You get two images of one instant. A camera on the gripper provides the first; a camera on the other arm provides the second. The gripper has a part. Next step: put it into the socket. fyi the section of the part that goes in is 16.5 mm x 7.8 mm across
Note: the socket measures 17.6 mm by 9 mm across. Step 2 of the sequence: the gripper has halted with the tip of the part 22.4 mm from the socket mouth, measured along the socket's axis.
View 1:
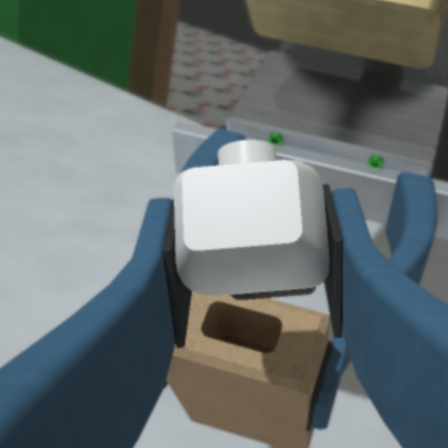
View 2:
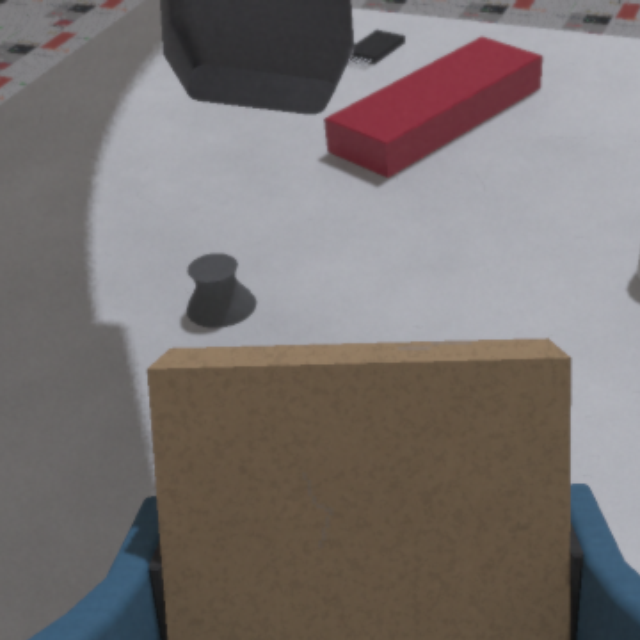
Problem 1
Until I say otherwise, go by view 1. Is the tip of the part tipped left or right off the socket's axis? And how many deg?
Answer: 4 deg right
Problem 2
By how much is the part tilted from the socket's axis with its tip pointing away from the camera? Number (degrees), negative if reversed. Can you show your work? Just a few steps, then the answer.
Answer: If it were straight, the part would be seen about 25° from end-on
It's seen about 11° from end-on
Its rear end leans 25 - 11 = 14° closer to the camera, so its tip points farther from the camera
Final answer: 14
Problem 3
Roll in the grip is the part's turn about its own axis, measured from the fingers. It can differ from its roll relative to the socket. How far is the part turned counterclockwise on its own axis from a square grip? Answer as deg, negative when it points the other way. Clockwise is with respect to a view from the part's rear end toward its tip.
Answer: 1
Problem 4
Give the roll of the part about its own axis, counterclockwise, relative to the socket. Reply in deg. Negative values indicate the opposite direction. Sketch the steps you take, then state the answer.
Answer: Across its tip, its midline runs from (241,283) to (306,278)
Matched to the socket, that would run from (242,272) to (305,289)
So it's rolled about 20° counterclockwise
Final answer: 20
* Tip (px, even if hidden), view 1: (273,280)
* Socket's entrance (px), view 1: (241,326)
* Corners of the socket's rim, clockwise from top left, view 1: (211,298), (285,318), (273,356), (197,334)
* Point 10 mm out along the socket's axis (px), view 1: (237,309)
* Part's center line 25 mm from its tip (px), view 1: (262,253)
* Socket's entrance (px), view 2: (355,344)
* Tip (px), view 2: (261,91)
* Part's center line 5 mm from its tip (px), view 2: (258,37)
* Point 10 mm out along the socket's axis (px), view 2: (351,237)
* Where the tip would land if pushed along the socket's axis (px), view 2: (275,345)
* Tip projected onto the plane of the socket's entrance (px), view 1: (277,322)
